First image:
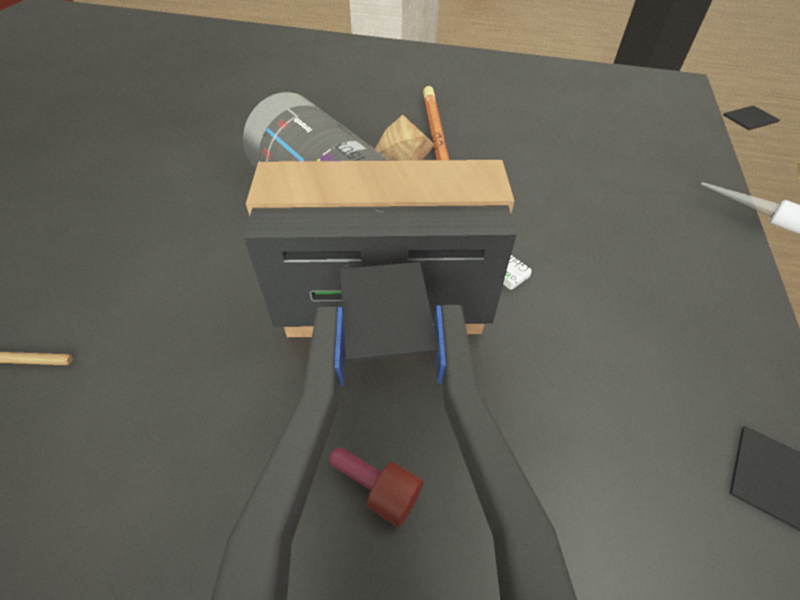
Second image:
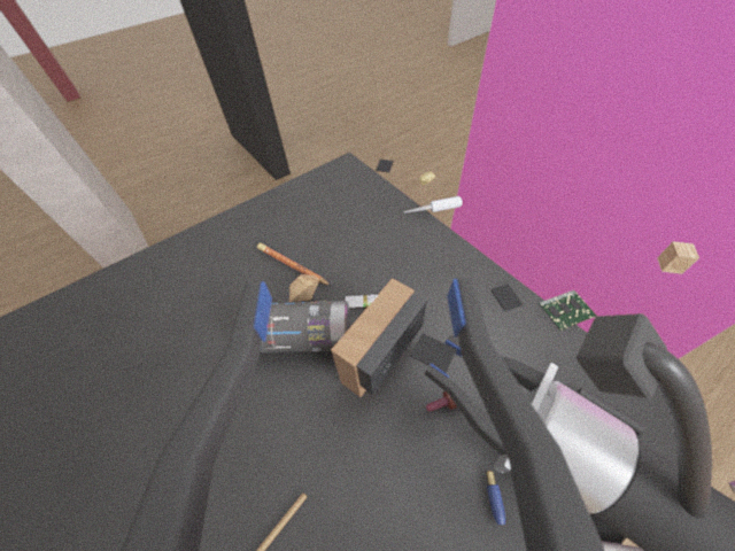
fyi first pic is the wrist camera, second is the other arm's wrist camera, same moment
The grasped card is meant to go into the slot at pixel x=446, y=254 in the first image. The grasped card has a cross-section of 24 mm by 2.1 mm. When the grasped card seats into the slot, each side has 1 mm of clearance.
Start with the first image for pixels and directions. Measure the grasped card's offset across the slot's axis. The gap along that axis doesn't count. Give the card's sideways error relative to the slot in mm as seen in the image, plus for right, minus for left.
-21.4 mm

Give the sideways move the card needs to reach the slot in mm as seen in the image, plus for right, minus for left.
+21.4 mm

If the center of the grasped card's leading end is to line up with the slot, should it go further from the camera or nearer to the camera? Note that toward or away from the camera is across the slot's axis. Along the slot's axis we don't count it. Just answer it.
further

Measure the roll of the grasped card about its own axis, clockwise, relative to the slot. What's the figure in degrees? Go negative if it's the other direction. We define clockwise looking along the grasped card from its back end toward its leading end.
0.0

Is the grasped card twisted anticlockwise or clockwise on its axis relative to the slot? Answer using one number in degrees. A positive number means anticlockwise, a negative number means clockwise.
0.0

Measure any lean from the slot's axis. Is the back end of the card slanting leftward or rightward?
It slants rightward.
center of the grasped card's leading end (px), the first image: [380, 267]
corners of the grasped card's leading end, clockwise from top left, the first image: [340, 268], [419, 261], [419, 266], [340, 273]
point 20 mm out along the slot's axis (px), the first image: [452, 299]
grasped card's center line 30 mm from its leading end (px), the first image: [392, 349]
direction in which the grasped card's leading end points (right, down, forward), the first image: [-0.13, -0.76, 0.64]
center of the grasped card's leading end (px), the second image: [416, 344]
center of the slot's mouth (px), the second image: [413, 322]
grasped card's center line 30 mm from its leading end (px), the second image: [449, 360]
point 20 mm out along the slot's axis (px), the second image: [432, 333]
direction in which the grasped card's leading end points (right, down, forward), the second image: [-0.86, -0.38, 0.34]
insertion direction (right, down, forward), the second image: [-0.80, -0.45, 0.39]
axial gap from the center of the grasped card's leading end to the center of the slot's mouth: 15.6 mm
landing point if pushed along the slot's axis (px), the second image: [400, 334]
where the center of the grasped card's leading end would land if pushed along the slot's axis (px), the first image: [380, 232]

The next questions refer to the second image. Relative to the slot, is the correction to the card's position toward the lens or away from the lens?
Away from the lens

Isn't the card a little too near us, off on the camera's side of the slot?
Yes
